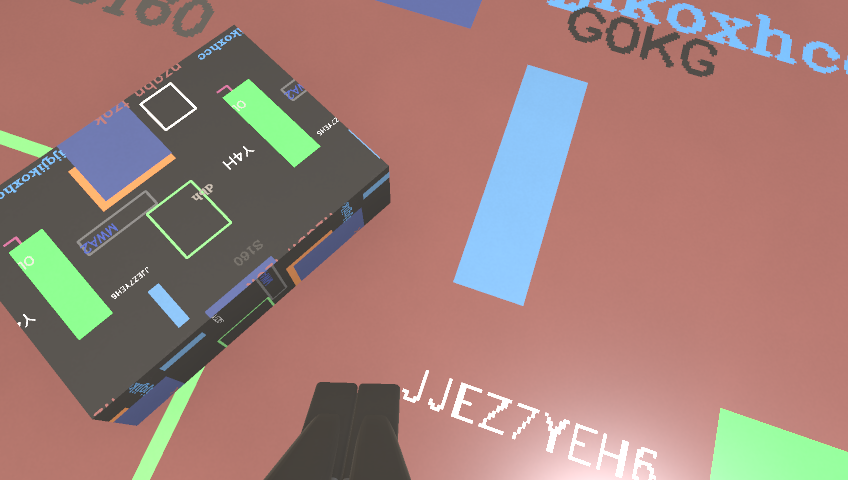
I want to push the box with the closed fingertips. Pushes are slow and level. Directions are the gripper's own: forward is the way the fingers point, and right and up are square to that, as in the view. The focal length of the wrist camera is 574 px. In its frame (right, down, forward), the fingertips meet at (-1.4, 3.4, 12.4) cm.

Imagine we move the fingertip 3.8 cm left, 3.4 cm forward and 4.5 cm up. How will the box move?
It slides, and turns counterclockwise by about 25° (seen from above).

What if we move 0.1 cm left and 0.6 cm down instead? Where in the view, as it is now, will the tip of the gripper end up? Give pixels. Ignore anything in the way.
(353, 421)

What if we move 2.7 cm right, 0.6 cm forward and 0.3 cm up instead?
(478, 373)

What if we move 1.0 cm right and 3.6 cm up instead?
(412, 240)
